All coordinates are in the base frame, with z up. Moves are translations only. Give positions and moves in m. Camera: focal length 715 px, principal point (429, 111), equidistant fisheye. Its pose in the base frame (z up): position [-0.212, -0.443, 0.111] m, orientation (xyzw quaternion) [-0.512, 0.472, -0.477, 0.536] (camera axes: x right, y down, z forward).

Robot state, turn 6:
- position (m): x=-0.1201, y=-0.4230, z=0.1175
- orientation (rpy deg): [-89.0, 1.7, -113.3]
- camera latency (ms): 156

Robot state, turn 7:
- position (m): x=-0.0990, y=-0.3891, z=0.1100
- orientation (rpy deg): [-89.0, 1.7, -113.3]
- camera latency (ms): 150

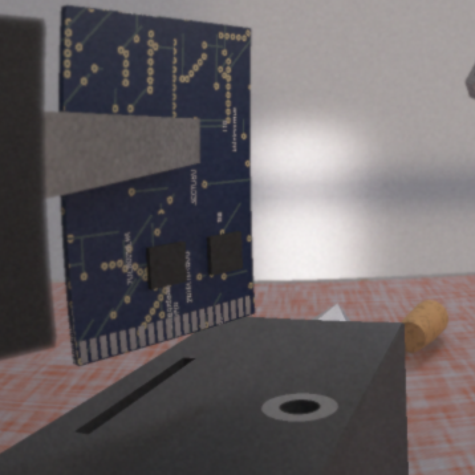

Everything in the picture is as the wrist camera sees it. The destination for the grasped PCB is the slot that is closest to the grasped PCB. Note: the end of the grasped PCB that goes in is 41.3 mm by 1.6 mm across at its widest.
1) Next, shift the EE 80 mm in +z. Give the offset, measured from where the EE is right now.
x=0.0000, y=0.0000, z=0.0800

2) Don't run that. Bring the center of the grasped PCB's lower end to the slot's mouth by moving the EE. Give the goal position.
x=-0.0989, y=-0.3817, z=0.0991

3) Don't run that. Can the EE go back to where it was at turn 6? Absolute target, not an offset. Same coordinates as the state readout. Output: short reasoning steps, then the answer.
Now at x=-0.0990, y=-0.3891, z=0.1100
Move by x=-0.0211, y=-0.0339, z=0.0075
x: -0.0990 - 0.0211 = -0.1201
y: -0.3891 - 0.0339 = -0.4230
z: 0.1100 + 0.0075 = 0.1175
Answer: x=-0.1201, y=-0.4230, z=0.1175

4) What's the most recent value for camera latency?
150 ms
